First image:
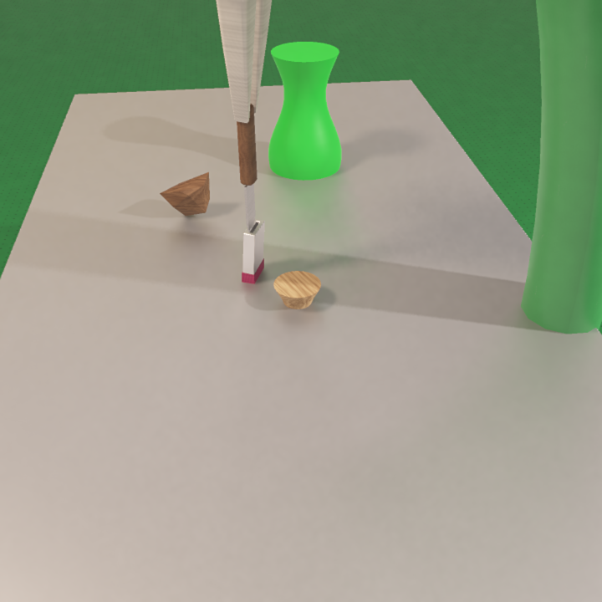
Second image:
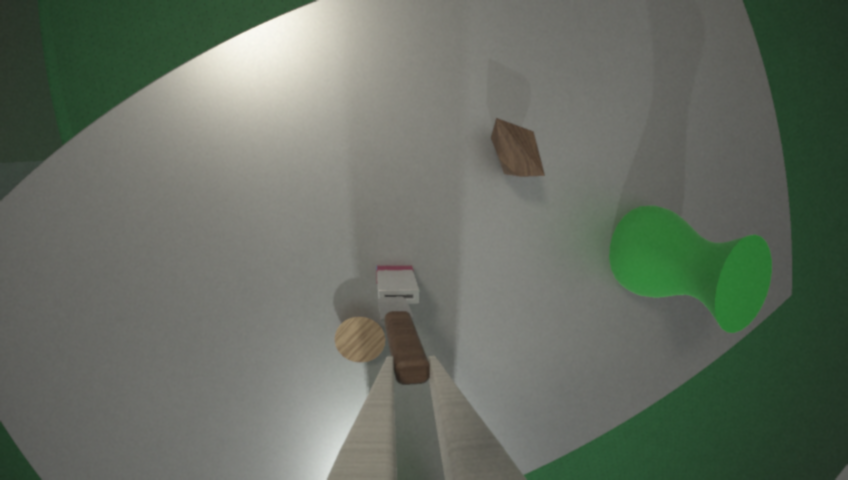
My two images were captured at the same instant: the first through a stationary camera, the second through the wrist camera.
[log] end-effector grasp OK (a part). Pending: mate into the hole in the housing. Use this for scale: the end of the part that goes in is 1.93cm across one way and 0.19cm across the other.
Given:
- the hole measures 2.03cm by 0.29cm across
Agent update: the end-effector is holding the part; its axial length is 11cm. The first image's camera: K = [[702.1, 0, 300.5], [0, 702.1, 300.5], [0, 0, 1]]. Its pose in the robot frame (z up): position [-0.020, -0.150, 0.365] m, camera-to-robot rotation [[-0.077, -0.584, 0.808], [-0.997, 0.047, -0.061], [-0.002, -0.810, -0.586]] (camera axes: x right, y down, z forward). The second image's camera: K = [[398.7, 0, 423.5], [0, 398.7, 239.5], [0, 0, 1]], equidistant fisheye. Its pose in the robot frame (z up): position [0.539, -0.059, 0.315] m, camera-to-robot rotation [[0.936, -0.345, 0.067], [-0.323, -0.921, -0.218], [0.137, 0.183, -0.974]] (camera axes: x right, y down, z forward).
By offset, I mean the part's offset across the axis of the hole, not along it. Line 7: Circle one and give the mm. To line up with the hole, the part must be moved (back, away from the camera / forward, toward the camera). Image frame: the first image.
Back, away from the camera, 5 mm

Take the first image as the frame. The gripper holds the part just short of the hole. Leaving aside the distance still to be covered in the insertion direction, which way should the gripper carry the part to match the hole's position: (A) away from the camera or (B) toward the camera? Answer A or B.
A

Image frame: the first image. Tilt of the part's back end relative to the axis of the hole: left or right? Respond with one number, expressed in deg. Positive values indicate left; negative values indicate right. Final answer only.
4

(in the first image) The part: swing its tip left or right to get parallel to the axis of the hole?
left

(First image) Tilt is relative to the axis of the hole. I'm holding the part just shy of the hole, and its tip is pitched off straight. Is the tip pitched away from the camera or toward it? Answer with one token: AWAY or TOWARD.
TOWARD

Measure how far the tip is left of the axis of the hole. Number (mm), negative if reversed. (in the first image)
3

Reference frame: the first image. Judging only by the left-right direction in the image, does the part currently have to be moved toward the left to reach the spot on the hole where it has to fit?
No

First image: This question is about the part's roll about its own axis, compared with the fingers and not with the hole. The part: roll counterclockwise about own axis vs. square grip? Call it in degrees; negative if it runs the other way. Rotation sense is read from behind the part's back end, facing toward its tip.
0
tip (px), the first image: [251, 227]
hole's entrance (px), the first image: [254, 226]
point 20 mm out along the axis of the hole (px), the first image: [255, 207]
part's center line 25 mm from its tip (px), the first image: [249, 201]
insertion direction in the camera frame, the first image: [-0.07, 0.80, 0.60]
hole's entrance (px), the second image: [399, 297]
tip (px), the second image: [391, 297]
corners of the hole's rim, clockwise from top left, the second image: [384, 295], [413, 294], [413, 298], [384, 299]
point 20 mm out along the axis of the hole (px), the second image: [401, 309]
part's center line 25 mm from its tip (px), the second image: [394, 309]
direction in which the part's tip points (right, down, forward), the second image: [-0.16, -0.17, 0.97]
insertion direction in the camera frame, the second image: [-0.14, -0.25, 0.96]
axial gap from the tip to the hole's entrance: 3 mm
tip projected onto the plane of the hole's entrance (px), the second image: [391, 296]
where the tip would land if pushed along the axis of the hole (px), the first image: [251, 229]
